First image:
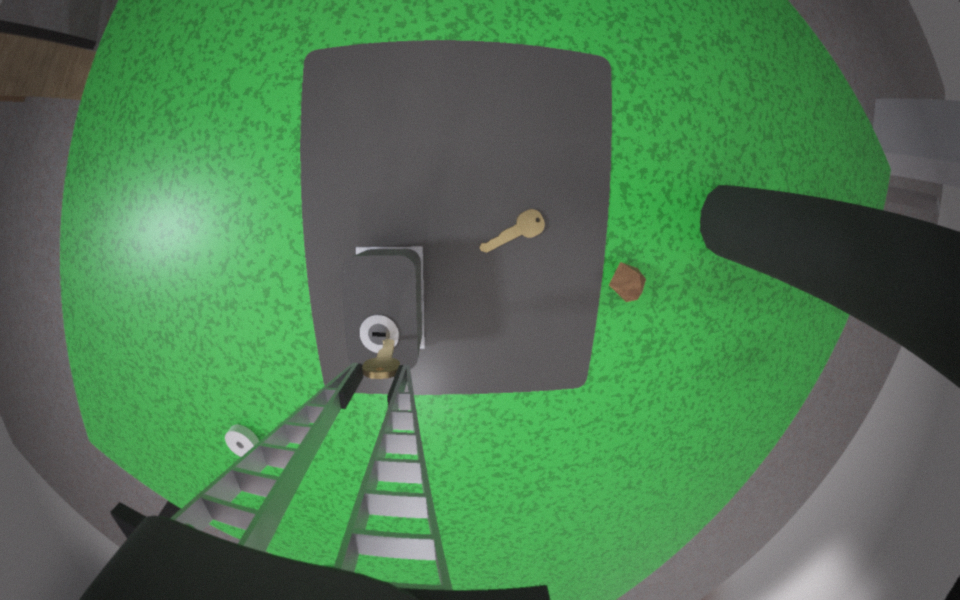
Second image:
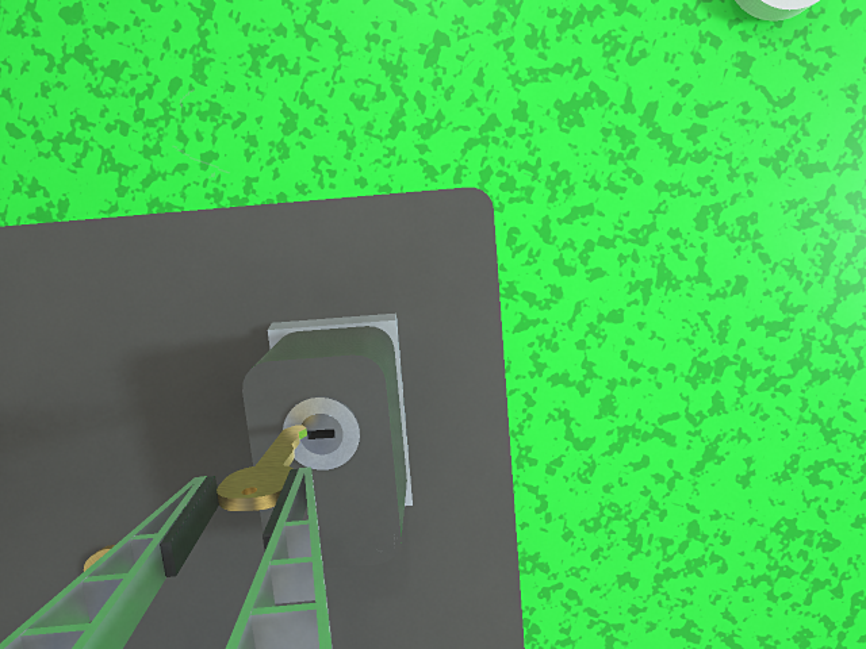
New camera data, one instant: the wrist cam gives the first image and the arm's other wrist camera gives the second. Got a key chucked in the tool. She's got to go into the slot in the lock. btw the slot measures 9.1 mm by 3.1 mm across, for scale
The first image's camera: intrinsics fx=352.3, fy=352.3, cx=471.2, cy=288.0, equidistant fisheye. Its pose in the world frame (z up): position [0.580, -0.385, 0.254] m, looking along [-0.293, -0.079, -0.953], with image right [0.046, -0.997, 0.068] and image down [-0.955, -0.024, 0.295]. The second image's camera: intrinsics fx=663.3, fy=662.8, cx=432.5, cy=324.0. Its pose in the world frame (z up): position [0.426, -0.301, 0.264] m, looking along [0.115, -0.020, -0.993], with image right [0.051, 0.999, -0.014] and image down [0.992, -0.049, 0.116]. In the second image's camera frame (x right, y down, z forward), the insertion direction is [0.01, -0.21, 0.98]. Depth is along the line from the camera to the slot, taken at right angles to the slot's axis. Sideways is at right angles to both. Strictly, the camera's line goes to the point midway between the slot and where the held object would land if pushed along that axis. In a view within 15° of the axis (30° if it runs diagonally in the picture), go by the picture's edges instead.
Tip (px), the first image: [388, 340]
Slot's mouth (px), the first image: [379, 334]
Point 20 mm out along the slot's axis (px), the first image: [372, 345]
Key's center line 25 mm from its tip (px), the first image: [384, 355]
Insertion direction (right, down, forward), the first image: [-0.07, -0.20, 0.98]
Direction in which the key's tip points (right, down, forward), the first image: [-0.13, -0.20, 0.97]
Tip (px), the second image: [299, 429]
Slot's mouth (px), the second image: [321, 434]
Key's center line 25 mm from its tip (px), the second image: [276, 461]
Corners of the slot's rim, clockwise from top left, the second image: [307, 430], [334, 428], [335, 437], [308, 439]
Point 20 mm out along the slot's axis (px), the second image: [309, 458]
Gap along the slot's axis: 2.5 mm
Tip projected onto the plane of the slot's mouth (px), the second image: [301, 426]
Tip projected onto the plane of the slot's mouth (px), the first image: [389, 339]

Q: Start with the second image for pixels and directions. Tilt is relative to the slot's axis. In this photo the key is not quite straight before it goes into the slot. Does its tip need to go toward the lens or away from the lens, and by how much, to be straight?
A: Away from the lens, 2.2°

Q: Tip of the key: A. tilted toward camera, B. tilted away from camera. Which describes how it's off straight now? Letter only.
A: A

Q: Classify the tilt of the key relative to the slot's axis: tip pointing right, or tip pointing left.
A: Right

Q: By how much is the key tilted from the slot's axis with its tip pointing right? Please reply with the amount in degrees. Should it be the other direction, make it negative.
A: +3.1

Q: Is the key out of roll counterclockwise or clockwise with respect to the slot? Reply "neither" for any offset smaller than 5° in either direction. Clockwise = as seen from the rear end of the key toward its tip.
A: neither

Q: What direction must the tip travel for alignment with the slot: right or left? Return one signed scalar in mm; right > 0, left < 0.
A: +7.1

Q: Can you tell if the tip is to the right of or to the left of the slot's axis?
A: Left
